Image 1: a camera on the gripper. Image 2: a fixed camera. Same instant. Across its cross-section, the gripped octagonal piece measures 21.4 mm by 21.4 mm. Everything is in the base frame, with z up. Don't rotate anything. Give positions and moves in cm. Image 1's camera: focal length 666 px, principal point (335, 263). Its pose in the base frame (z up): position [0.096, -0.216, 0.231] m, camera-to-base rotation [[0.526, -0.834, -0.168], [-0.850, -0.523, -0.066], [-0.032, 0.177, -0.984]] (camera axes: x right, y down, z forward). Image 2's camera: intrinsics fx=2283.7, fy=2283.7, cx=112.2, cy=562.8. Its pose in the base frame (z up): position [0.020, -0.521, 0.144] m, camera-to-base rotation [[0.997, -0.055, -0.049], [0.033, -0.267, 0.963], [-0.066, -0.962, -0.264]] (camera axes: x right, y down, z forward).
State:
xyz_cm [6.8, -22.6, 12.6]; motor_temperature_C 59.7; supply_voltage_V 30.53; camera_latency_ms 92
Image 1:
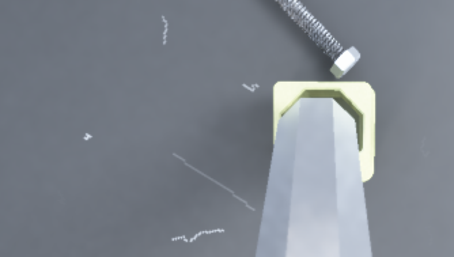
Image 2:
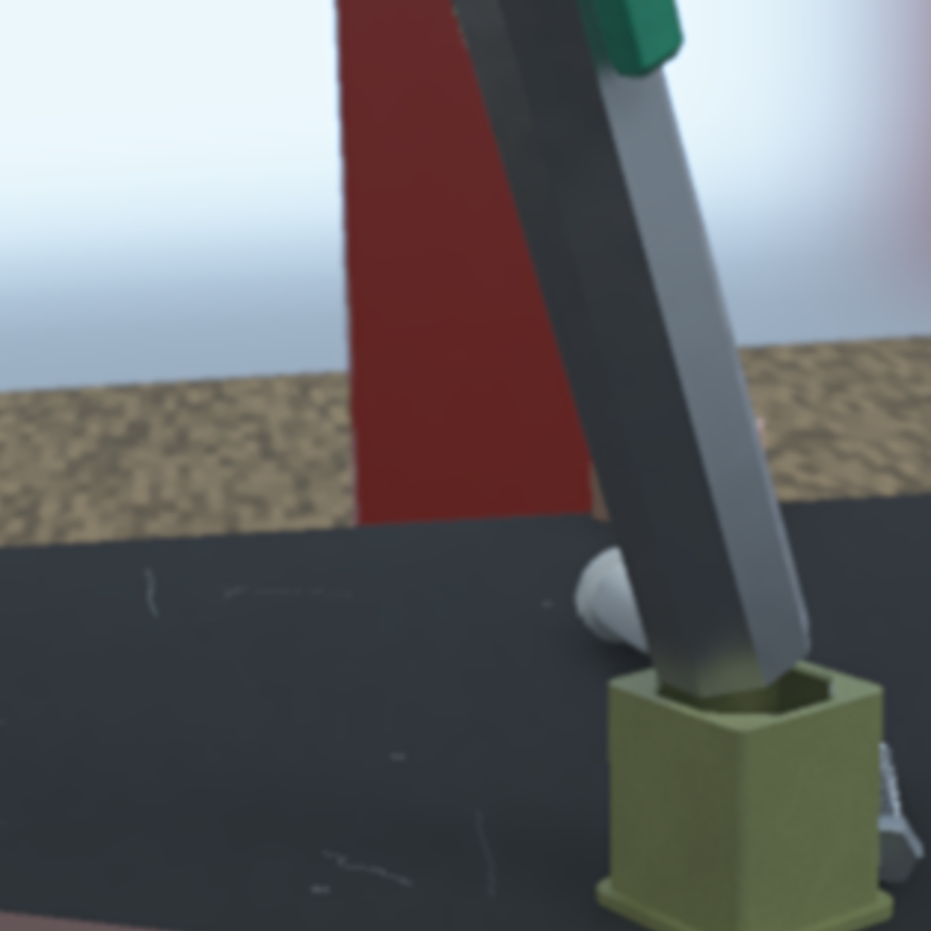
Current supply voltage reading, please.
30.53 V

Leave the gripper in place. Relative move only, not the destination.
[0.0, 0.0, 0.0]
